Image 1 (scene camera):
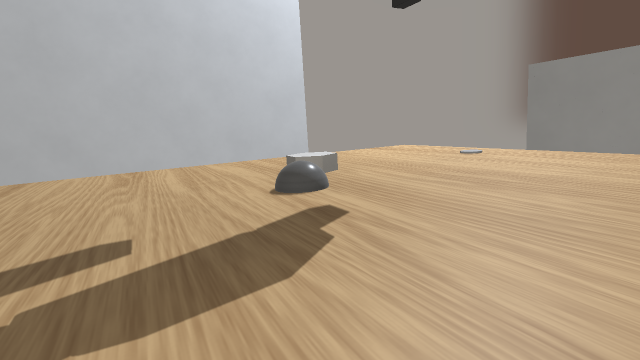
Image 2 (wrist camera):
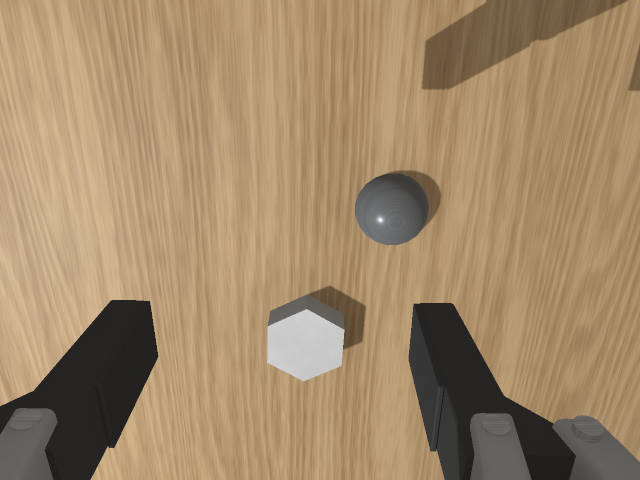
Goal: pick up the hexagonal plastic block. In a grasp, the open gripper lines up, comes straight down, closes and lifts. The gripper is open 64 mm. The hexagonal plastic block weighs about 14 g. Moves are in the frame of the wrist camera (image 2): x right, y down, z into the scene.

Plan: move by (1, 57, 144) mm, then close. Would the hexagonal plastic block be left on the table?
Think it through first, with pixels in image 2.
Open fingertips: (244, 389) and (364, 390)
Their height above the table: 3 mm
Way in: clear.
Between the pads: nothing. They close 7 mm to the side of it.
Answer: Yes

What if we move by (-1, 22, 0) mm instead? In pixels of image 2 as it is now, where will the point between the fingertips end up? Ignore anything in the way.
(279, 419)

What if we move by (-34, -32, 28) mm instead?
(178, 210)

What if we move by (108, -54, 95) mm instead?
(546, 169)

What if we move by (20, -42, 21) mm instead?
(355, 174)

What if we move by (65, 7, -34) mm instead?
(621, 399)

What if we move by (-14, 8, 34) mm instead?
(247, 335)

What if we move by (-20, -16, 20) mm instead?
(218, 262)
